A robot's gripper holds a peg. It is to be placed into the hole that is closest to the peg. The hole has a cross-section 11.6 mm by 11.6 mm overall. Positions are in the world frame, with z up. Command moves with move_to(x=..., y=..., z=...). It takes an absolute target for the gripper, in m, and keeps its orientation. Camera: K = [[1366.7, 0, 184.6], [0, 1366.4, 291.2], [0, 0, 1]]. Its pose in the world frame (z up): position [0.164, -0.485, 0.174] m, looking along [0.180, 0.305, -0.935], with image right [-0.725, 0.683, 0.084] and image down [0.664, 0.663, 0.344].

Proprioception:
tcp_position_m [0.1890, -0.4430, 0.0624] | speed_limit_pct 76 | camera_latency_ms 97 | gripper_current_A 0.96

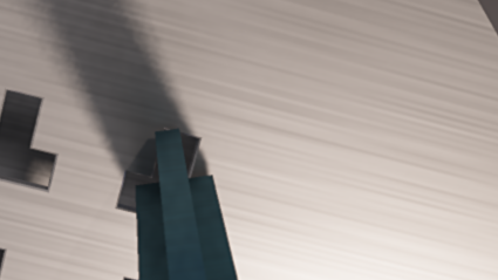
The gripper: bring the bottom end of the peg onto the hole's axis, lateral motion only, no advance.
move_to(x=0.1901, y=-0.4419, z=0.0624)
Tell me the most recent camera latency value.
97 ms
